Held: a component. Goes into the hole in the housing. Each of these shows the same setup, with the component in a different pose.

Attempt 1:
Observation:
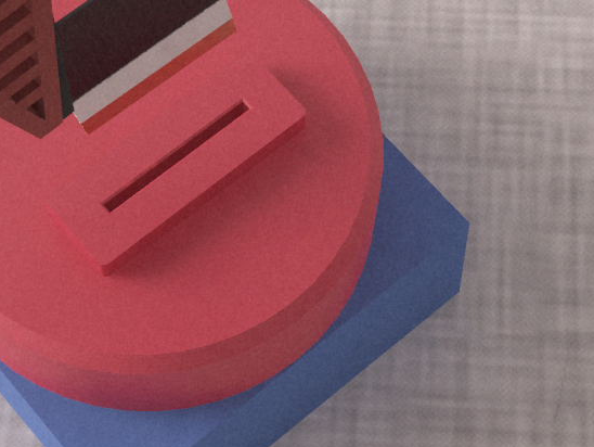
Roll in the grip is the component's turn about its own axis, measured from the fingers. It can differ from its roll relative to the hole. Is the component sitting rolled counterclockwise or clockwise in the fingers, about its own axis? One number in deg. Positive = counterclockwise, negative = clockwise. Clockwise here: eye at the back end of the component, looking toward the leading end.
-8
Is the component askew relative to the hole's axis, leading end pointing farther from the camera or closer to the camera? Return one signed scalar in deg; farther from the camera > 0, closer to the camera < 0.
5
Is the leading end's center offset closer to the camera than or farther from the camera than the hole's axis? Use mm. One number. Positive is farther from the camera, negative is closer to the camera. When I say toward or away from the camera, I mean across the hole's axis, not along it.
4.9
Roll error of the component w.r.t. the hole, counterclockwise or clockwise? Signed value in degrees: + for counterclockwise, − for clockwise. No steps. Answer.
-6
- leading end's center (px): (161, 80)
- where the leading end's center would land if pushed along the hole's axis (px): (165, 124)

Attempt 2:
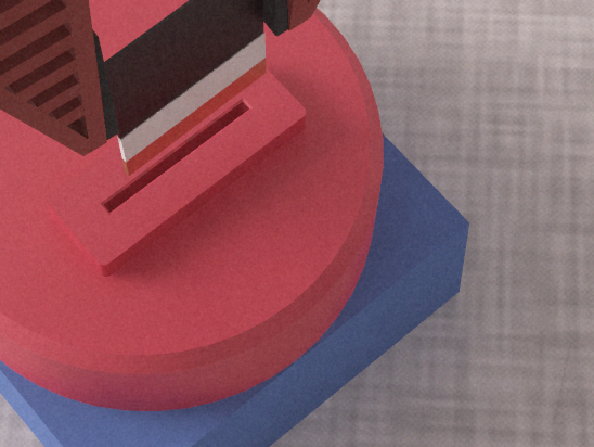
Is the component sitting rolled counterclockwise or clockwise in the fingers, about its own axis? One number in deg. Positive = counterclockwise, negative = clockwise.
6
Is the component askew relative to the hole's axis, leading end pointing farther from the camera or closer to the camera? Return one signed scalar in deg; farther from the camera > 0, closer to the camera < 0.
-1
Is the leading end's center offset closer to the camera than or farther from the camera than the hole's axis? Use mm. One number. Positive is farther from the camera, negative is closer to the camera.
1.6
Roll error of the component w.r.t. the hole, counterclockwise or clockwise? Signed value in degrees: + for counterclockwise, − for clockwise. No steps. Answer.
0
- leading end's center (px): (196, 121)
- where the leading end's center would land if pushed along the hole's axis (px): (198, 143)

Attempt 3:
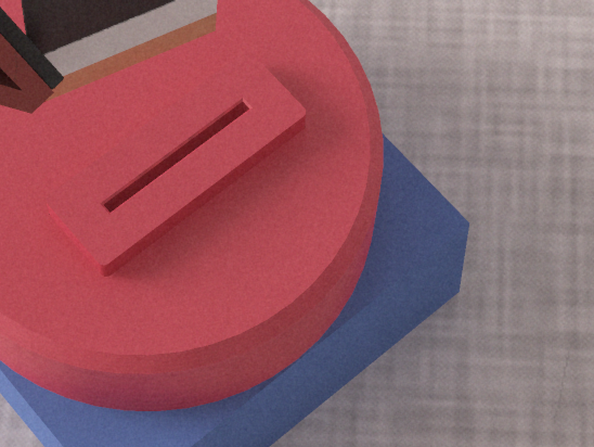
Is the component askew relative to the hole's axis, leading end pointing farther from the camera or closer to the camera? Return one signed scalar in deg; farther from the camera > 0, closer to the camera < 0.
-2
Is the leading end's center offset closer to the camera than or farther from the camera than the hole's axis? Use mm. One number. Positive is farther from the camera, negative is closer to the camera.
-0.7
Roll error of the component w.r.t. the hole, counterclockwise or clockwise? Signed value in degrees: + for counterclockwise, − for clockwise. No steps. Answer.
-12
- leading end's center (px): (126, 64)
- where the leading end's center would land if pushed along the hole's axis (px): (141, 164)

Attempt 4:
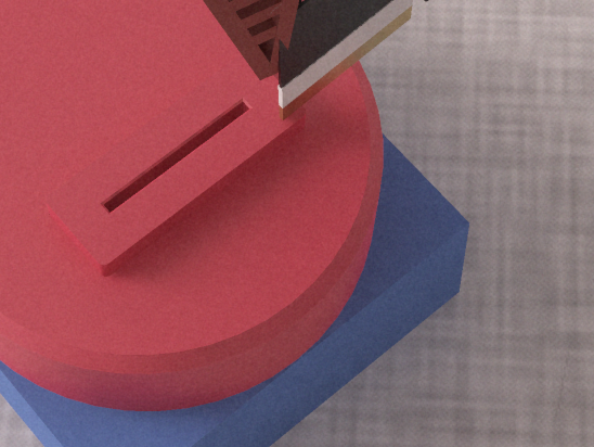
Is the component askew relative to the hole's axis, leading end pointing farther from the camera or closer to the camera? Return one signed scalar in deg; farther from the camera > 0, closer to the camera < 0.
3
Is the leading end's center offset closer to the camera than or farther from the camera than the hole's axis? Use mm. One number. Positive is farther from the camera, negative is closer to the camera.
13.5
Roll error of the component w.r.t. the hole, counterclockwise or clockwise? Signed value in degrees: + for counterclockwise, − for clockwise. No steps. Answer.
1
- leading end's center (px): (345, 67)
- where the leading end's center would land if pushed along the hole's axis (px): (345, 70)

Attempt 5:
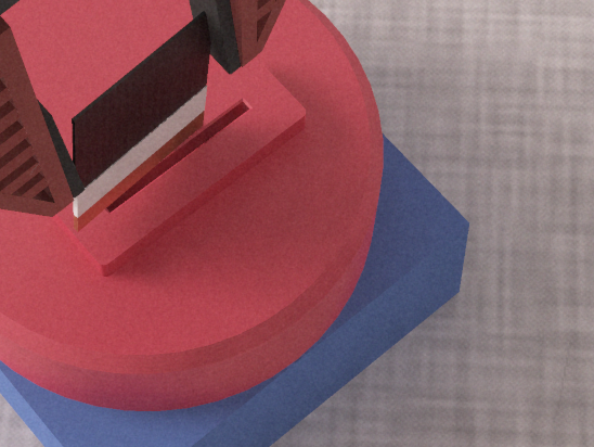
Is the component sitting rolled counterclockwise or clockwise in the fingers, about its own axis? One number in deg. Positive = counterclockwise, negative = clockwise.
7
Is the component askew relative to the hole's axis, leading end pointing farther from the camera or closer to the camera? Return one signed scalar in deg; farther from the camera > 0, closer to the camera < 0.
-3
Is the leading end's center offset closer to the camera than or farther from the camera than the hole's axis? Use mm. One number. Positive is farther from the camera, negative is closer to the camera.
-3.1
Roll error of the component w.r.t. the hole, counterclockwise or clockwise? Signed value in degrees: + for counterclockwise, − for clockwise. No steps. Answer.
7
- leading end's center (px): (139, 175)
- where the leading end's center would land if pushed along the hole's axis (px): (140, 180)

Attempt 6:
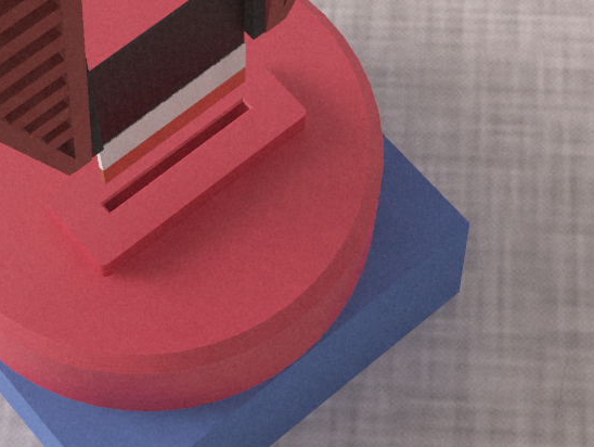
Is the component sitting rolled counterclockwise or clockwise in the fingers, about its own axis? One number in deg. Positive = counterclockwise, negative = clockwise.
0
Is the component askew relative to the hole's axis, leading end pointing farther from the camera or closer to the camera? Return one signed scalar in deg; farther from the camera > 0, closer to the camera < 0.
0
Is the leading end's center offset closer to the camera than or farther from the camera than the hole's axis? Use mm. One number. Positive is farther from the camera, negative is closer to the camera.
0.0
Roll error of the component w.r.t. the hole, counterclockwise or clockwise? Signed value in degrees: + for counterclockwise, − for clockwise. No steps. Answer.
0
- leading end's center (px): (174, 129)
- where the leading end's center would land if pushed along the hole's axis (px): (177, 155)
